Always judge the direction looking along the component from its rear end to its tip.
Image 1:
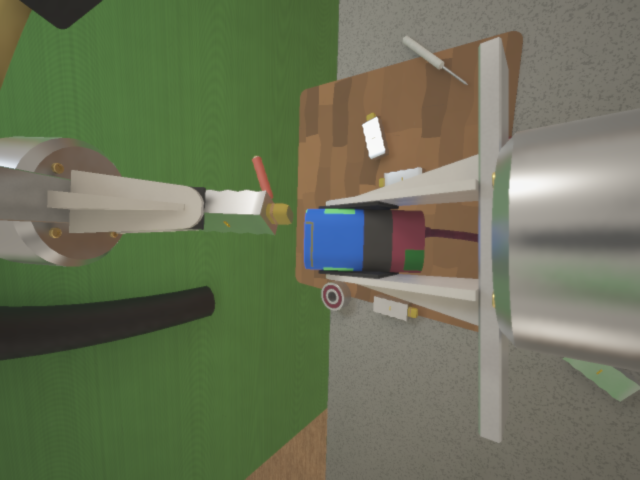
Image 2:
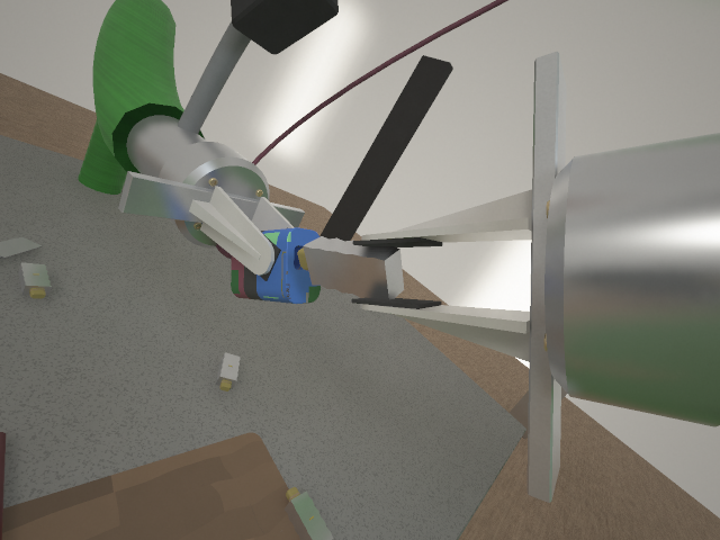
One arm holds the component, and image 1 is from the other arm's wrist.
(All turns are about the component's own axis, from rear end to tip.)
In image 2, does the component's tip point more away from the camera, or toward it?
away
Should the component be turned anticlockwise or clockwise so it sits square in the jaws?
clockwise
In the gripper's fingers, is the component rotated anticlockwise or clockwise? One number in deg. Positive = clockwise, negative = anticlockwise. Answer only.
-26
